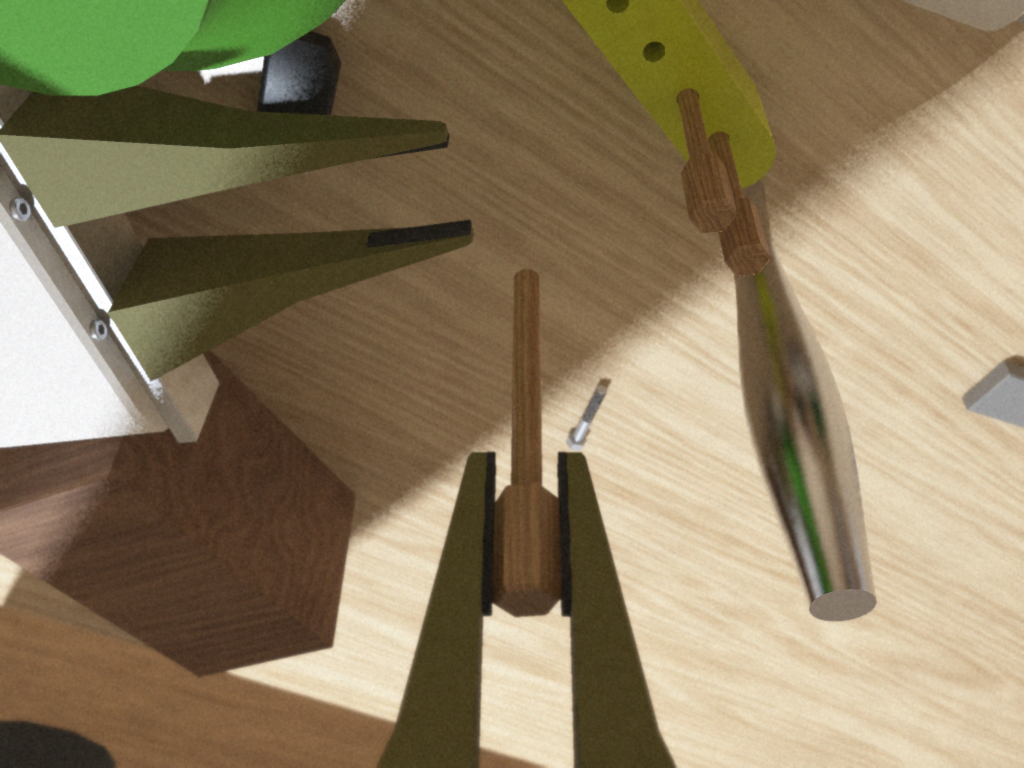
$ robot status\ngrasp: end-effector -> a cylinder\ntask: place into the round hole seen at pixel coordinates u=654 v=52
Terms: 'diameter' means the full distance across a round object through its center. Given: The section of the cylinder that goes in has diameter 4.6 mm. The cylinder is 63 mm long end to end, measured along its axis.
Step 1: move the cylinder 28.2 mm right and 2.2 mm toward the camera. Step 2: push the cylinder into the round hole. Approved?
Yes. It's already straight, so go ahead.
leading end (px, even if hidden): [526, 277]
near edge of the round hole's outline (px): [653, 42]
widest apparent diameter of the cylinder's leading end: 21 px
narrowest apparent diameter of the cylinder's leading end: 16 px
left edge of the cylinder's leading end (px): [516, 278]
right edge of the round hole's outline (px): [665, 50]
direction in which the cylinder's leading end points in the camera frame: [0.01, -0.74, 0.67]
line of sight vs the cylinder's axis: 41°
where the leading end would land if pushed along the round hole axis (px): [526, 77]
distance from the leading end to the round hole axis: 28.3 mm
